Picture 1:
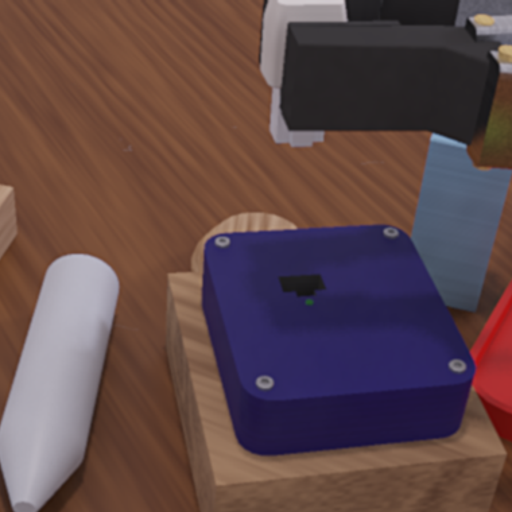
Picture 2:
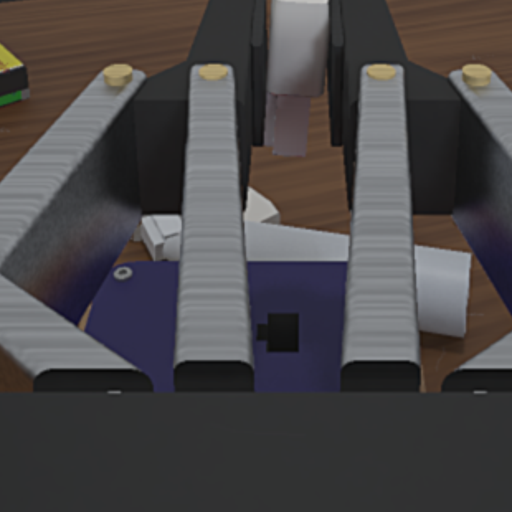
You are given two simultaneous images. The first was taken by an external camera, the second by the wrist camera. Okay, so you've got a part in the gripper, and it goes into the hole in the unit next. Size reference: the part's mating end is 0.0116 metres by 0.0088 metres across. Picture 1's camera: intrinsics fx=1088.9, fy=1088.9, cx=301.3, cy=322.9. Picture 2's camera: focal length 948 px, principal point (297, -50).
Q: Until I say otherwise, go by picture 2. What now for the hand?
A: Tilt the part's top 4.3 deg to the left, pivoting on its leading end. Move the part 1.6 mm to the left and 5.6 mm nearer to the camera. Then guide it straight in.
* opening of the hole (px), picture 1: (302, 283)
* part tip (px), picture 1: (296, 136)
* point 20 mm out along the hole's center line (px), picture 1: (310, 221)
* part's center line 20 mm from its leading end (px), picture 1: (302, 57)
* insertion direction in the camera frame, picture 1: [-0.10, 0.76, 0.64]
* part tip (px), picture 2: (289, 141)
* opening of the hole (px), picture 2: (282, 332)
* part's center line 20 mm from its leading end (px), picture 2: (296, 54)
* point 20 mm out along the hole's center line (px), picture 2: (282, 255)
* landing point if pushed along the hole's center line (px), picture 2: (289, 313)
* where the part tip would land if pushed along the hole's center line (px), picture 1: (280, 281)
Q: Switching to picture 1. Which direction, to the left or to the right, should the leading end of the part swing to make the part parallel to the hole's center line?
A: left
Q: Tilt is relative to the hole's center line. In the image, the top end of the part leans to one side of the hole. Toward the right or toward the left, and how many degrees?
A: Toward the left, 1.6°
